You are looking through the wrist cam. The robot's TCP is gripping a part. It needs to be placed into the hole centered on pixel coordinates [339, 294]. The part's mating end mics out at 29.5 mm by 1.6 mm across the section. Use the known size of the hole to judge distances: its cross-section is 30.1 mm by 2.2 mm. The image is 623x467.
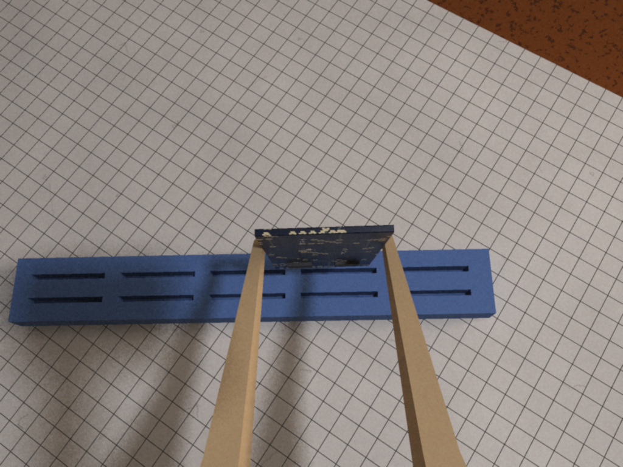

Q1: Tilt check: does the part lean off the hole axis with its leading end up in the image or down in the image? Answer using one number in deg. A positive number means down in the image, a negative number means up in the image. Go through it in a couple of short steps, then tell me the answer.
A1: Leading end at x=322, y=265
50 mm back along its center line: x=323, y=240
If it were straight, that would be at x=319, y=208
The difference has a component of 31.4 px down in the image
At about 3.99 px/mm, that's 31.4 / 3.99 = 7.9 mm
Its top leans asin(7.9 / 50) = 9° that way, so its leading end points up in the image
So: -9
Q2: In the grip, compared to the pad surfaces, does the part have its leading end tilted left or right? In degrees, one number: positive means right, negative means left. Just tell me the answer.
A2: -1
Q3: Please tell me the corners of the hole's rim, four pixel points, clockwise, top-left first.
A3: x=300, y=292, x=377, y=291, x=377, y=296, x=300, y=298
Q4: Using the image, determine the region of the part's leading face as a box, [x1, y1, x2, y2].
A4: [275, 261, 368, 269]
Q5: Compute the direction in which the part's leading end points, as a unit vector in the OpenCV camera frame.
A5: [0.01, 0.17, 0.99]
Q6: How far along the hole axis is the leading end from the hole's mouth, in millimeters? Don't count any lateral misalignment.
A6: Can't tell exactly from nearly end-on: probably 26 to 49 mm. A look from the side would help.
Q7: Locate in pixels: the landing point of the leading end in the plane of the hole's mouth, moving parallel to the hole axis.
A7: x=323, y=295
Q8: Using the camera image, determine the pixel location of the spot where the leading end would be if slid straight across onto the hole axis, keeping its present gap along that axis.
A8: x=341, y=264
